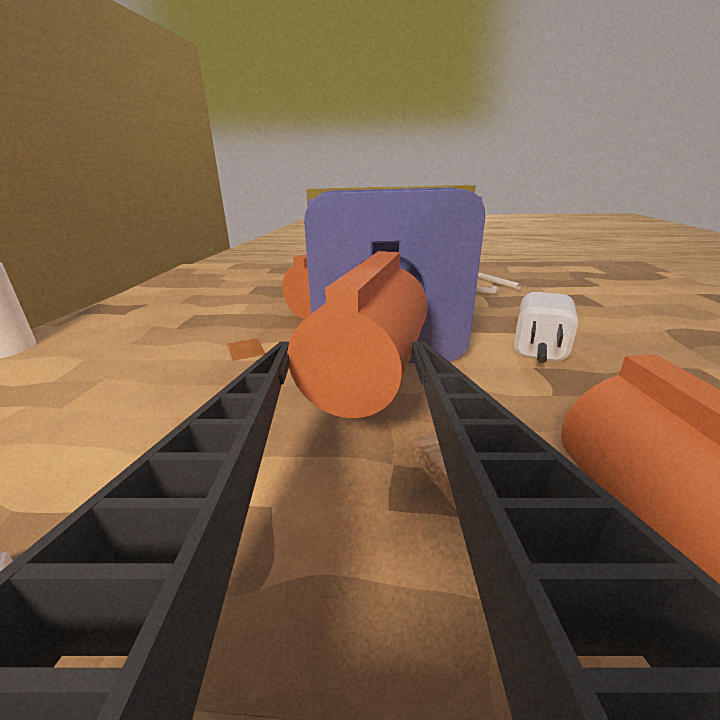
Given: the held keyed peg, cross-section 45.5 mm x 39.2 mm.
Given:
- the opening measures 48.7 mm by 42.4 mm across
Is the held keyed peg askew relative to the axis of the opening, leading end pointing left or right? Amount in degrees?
16° right
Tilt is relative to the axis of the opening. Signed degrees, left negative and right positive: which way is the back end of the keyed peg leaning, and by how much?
-16°
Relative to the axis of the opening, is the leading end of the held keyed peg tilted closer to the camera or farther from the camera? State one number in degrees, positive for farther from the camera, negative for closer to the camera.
6
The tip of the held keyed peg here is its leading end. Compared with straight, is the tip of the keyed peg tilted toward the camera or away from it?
The tip is tilted 6° away from the camera.
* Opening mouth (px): (385,296)
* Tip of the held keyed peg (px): (386,306)
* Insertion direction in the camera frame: [0.00, -0.45, 0.89]
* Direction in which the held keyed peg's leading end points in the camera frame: [0.29, -0.41, 0.87]
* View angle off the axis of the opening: 18°
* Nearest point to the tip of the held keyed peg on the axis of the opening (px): (387,306)
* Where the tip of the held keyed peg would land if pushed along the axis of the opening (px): (384,296)
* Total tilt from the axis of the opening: 17°
